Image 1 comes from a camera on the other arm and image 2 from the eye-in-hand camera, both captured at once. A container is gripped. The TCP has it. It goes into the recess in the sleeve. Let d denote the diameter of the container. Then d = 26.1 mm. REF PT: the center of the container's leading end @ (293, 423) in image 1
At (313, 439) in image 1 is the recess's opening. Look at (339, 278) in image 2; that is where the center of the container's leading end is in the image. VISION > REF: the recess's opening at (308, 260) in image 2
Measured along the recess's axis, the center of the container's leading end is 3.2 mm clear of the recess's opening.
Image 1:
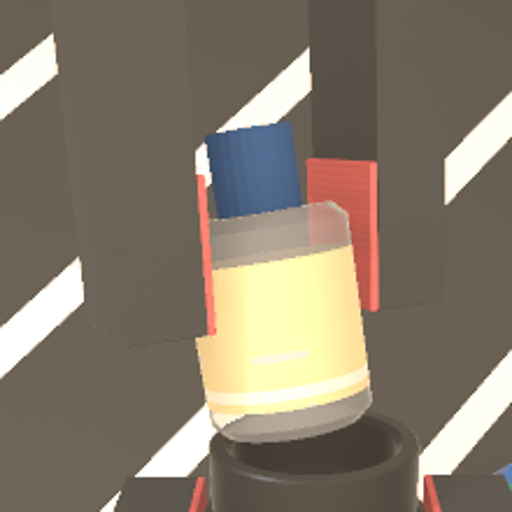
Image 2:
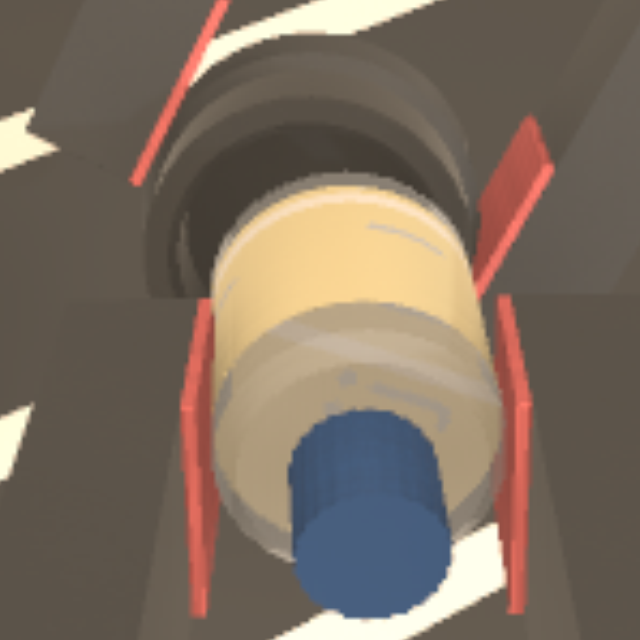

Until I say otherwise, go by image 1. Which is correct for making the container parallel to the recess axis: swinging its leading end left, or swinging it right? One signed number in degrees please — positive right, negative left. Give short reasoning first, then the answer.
Leading end at (293, 423)
30 mm back along its center line: (263, 234)
If it were straight, that would be at (289, 234)
The difference has a component of 26.5 px left
At about 6.62 px/mm, that's 26.5 / 6.62 = 4.0 mm
Its back end leans asin(4.0 / 30) = 8° that way, so its leading end points right
So: -8
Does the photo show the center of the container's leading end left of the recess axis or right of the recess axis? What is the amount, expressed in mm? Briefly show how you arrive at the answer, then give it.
Leading end at (293, 423), recess at (313, 439)
Gap along the axis ≈ 3.2 mm
Pushed straight in, it lands at (293, 441)
Its miss has a component of 20.4 px left
Scale that way ≈ 6.13 px/mm
Offset = 20.4 / 6.13 = 3.3 mm
So: Left, 3.3 mm
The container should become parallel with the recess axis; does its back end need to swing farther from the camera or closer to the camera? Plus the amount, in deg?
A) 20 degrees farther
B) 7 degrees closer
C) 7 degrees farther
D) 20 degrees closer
B
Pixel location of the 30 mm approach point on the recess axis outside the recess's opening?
(312, 254)
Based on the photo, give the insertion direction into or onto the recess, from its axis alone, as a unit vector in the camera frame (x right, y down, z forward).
[0.02, 0.91, 0.40]
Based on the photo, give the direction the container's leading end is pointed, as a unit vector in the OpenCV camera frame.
[0.15, 0.95, 0.28]
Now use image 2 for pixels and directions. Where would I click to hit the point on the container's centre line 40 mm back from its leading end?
(368, 519)
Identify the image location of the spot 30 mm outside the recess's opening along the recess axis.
(301, 375)
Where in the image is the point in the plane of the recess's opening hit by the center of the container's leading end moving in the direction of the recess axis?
(339, 267)
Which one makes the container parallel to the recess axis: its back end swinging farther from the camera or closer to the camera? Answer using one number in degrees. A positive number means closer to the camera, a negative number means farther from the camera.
+10
